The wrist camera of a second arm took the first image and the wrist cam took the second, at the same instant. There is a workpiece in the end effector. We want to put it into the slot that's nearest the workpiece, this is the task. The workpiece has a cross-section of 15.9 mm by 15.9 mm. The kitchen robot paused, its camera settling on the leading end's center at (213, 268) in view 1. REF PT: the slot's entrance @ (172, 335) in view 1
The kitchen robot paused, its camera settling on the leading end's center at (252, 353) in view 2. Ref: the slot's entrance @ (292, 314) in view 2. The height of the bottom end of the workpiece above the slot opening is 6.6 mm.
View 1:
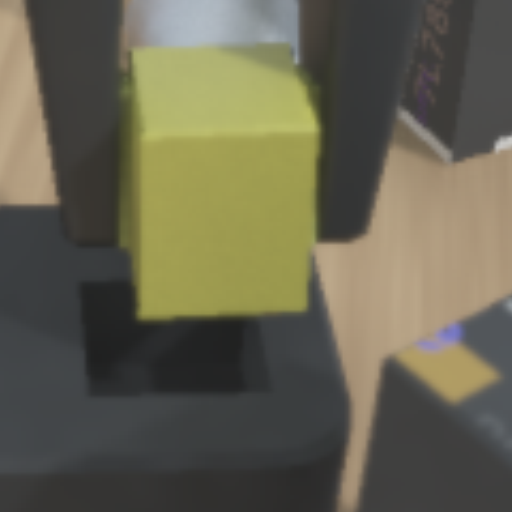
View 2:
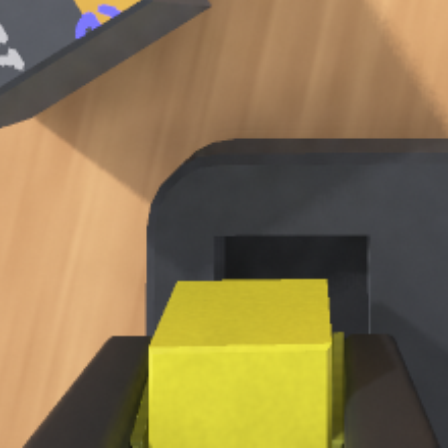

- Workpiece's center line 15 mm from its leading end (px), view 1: (217, 138)
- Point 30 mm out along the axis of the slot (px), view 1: (189, 77)
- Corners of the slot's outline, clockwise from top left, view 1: (78, 281), (249, 278), (272, 392), (88, 396)
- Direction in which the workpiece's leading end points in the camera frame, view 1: [0.06, 0.80, 0.59]
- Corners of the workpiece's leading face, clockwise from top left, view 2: (181, 284), (322, 281), (322, 423), (181, 426)
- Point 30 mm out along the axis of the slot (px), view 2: (274, 418)
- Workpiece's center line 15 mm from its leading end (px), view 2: (244, 411)
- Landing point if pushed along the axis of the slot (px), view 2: (257, 334)
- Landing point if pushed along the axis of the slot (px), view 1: (209, 320)

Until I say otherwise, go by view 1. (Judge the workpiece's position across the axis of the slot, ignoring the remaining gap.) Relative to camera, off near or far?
Far

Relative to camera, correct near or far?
Near

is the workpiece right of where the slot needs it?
yes

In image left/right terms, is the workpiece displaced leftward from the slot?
No

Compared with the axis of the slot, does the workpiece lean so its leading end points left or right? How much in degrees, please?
2° right

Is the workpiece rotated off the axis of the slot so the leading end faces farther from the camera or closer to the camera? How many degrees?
1° closer
